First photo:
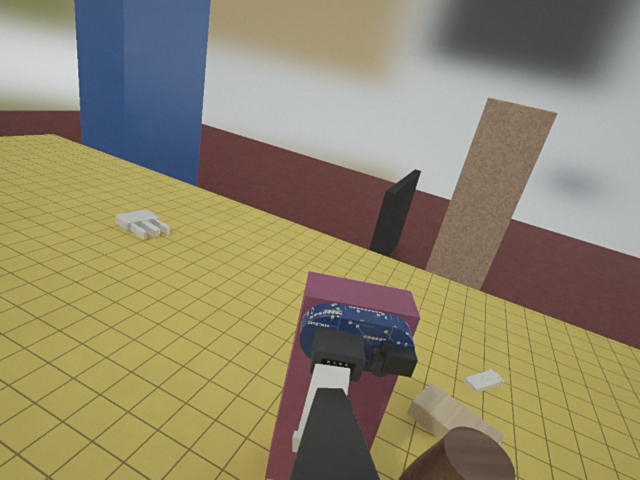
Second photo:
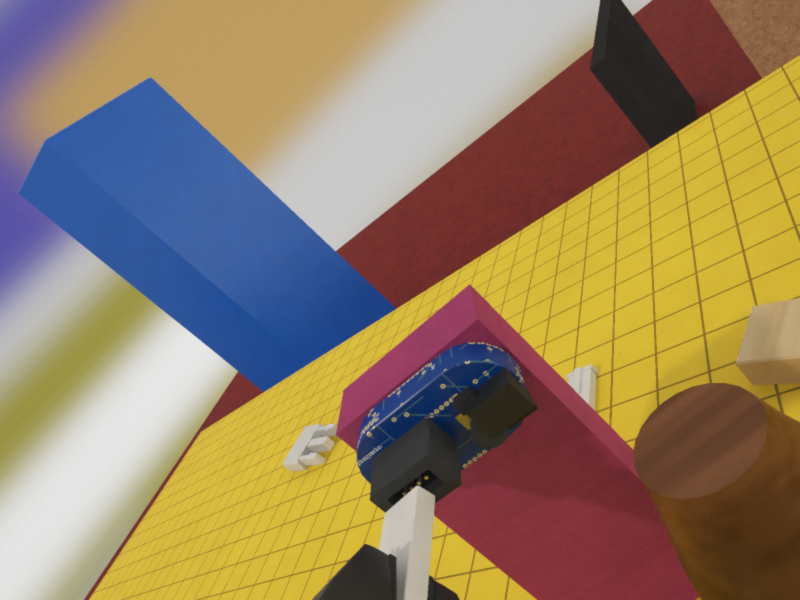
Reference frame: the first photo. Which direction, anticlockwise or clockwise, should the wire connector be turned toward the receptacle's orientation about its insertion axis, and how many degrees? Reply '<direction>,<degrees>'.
clockwise,9.4

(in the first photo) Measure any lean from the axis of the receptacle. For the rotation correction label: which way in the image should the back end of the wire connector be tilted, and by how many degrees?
Right, 7.6°

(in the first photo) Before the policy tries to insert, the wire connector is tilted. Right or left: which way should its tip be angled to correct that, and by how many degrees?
Left, 7.6 degrees

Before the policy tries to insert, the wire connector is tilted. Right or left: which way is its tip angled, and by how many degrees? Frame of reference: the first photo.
Right, 7.6 degrees

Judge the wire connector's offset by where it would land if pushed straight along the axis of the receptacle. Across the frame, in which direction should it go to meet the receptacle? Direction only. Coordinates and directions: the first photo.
right

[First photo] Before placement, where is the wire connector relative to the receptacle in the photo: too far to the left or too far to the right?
It's too far to the left.
